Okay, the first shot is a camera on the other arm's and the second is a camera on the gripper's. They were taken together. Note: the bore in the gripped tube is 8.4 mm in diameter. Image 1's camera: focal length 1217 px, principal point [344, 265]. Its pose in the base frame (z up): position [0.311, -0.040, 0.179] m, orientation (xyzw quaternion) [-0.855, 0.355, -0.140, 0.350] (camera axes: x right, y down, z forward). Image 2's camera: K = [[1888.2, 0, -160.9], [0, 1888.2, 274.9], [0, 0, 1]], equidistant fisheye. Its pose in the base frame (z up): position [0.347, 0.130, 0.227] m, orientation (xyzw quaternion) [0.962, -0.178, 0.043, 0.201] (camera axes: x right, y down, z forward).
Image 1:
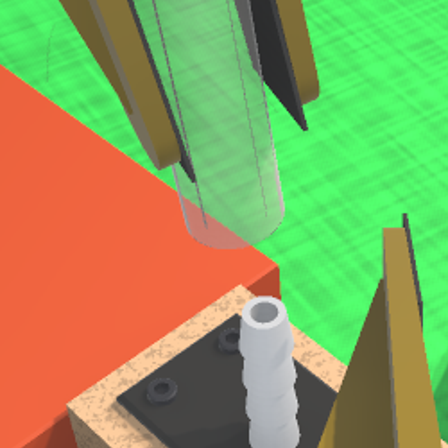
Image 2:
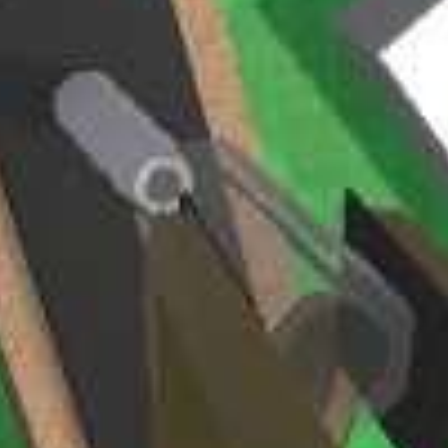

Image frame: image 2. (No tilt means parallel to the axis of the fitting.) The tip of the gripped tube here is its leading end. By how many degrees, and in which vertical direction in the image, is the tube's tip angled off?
3° down

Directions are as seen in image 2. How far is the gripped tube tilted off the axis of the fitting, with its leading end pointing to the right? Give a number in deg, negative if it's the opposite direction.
+4

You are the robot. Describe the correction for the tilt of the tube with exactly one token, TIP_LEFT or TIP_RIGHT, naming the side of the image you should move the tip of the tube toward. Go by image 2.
TIP_LEFT

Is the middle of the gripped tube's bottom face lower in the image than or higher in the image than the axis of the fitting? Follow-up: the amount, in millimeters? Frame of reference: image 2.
higher, 4 mm

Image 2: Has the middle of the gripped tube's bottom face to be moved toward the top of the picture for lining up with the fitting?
no

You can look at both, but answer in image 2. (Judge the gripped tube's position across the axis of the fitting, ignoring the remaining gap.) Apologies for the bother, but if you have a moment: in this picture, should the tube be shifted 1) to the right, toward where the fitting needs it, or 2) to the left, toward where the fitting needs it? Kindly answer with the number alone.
1

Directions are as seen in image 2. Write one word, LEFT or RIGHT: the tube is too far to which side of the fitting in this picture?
LEFT
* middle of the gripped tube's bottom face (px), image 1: [235, 216]
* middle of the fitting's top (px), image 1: [264, 312]
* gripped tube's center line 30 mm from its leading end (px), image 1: [195, 24]
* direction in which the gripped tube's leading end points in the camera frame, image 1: [0.09, 0.71, 0.70]
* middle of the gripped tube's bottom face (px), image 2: [202, 205]
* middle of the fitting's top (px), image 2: [164, 185]
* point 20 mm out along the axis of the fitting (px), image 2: [229, 255]
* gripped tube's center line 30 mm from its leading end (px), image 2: [301, 314]
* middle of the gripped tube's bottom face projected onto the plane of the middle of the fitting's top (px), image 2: [151, 152]
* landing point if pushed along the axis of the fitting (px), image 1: [243, 298]

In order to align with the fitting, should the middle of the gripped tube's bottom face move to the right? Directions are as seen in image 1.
yes

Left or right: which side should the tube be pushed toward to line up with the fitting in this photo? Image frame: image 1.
right
